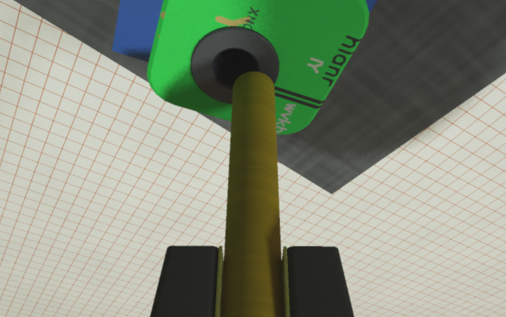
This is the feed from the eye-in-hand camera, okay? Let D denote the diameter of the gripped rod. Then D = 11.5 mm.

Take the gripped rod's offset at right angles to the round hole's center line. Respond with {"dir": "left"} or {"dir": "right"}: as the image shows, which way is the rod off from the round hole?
{"dir": "right"}
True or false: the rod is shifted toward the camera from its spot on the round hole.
False
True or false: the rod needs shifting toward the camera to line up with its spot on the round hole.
True
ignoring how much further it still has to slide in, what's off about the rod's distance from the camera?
it's too far
